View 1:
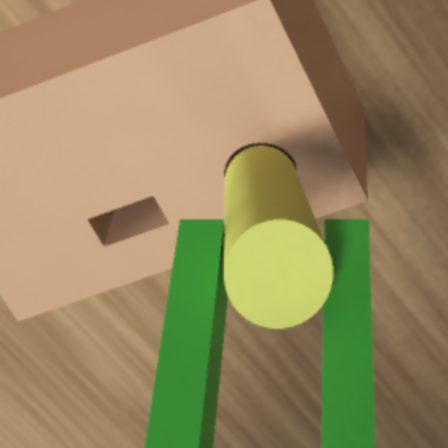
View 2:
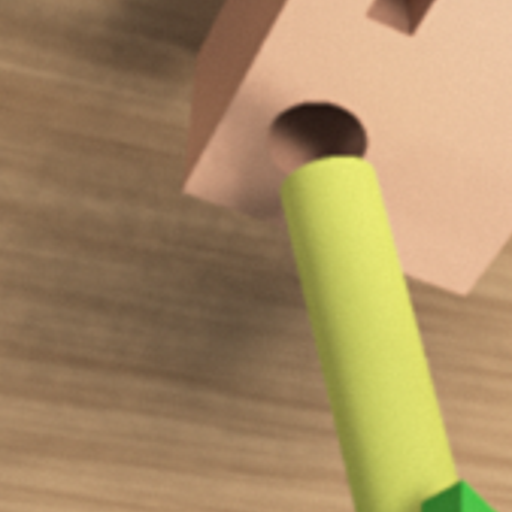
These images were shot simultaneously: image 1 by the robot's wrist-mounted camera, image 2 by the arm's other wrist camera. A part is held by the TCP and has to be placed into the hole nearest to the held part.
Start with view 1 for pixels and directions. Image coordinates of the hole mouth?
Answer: (261, 174)
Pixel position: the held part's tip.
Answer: (261, 182)
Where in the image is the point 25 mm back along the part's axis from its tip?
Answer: (266, 210)
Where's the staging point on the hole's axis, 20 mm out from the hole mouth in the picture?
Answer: (253, 251)
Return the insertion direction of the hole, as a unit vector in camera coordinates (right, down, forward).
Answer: [0.00, -0.43, 0.90]
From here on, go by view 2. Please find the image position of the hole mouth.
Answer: (317, 142)
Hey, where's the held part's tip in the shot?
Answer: (327, 182)
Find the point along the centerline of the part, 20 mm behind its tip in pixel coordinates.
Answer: (366, 338)
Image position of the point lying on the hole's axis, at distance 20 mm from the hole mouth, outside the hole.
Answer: (318, 253)
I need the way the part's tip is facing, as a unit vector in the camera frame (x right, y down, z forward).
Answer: [-0.26, -0.88, 0.39]
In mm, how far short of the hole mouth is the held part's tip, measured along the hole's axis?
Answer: 5.4 mm
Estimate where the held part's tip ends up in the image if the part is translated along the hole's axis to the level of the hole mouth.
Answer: (327, 155)
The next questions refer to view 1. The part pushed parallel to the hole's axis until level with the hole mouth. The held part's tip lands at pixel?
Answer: (263, 162)
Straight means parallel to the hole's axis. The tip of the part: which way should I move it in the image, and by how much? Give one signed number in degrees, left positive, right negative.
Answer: -3°
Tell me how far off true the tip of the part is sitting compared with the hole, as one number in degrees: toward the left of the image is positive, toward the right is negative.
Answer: 3°
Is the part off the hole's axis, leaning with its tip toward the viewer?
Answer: No
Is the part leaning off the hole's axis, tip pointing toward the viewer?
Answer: No
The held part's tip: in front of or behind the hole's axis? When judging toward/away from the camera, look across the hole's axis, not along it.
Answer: In front
